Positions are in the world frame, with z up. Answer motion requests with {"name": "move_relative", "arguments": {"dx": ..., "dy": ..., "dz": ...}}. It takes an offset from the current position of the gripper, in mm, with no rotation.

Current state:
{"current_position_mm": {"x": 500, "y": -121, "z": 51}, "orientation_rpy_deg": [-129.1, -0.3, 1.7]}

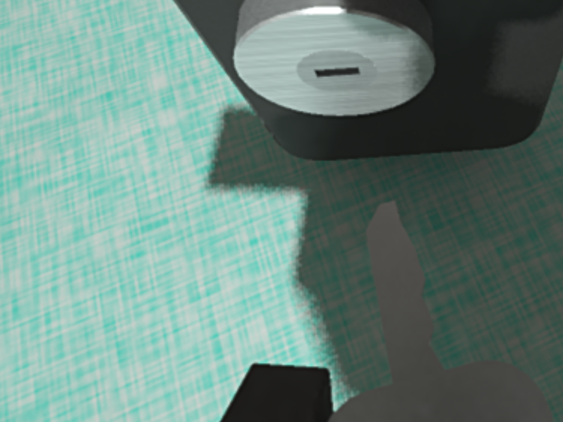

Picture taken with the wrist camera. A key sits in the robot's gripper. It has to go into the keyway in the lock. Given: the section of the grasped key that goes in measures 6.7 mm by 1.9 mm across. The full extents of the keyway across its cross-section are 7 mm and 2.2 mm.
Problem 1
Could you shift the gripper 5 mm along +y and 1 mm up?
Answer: {"name": "move_relative", "arguments": {"dx": 0, "dy": 5, "dz": 1}}
